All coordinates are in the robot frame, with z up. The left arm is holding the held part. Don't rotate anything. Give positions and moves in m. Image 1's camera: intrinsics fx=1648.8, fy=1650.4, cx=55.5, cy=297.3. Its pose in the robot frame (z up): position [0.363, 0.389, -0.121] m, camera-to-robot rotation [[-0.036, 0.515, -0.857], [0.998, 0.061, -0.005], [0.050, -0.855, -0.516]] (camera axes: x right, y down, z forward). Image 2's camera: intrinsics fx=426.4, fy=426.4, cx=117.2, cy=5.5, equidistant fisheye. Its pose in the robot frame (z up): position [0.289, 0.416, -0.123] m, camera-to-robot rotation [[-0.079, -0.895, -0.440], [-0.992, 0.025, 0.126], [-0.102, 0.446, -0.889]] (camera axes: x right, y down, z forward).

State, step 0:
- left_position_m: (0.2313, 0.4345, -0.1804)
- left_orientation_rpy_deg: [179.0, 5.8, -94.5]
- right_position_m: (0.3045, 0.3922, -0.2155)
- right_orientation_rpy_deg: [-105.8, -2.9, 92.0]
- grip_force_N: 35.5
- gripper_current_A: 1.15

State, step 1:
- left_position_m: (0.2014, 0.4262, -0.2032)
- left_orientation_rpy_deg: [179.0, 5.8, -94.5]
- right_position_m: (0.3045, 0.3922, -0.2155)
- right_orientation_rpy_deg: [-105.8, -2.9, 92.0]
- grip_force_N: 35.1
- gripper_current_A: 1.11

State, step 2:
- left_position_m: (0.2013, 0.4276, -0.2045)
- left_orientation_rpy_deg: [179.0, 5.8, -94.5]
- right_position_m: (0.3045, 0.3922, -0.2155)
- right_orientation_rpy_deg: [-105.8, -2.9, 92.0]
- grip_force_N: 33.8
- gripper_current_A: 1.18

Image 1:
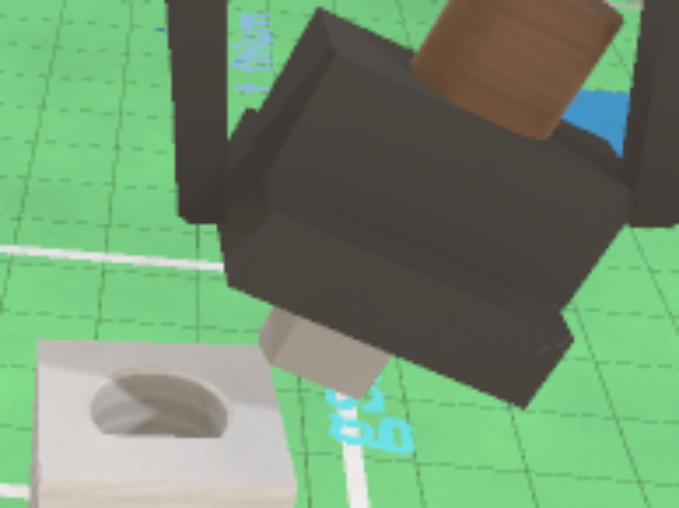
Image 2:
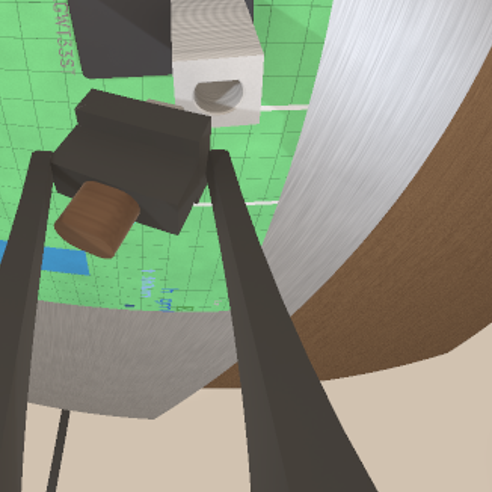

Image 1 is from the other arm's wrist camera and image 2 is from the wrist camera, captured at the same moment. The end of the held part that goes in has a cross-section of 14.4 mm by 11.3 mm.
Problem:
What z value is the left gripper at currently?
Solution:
-0.2045
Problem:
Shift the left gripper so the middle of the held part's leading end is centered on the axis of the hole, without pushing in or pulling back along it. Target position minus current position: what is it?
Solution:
(0.0009, -0.0171, 0.0000)
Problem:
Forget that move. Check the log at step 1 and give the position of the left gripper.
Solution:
(0.2014, 0.4262, -0.2032)
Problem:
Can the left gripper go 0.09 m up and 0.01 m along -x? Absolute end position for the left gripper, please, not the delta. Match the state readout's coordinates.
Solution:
(0.1913, 0.4276, -0.1145)
